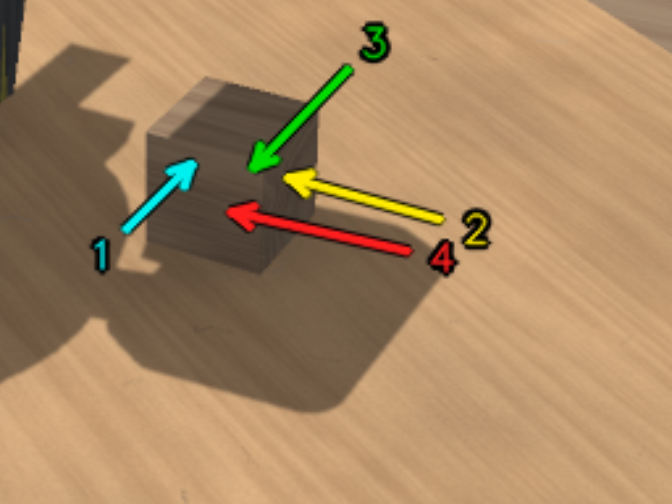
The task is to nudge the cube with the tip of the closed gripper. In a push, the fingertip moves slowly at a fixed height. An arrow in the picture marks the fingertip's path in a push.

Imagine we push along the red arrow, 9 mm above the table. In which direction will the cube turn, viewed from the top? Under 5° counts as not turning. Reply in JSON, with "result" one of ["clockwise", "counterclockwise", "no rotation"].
{"result": "clockwise"}
